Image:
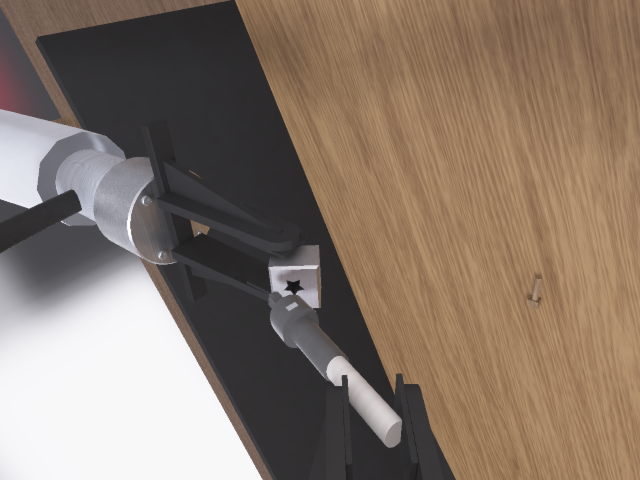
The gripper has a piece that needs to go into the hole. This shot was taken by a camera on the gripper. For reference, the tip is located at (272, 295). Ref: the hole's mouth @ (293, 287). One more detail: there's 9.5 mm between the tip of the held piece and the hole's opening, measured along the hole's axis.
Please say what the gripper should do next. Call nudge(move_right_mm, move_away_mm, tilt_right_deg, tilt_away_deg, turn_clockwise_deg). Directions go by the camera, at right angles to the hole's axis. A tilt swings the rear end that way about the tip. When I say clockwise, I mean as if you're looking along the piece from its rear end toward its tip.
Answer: nudge(8.4, 2.1, -32, 8, 7)
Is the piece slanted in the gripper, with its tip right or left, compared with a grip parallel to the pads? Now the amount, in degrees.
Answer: left, 32.9°
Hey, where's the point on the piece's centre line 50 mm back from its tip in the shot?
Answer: (344, 377)
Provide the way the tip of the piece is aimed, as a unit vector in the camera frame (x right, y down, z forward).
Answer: [-0.54, -0.42, 0.73]
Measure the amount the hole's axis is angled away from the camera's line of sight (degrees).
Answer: 38.9°
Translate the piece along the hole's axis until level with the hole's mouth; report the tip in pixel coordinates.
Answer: (274, 281)
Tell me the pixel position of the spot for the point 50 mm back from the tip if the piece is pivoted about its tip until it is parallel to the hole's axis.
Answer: (255, 402)
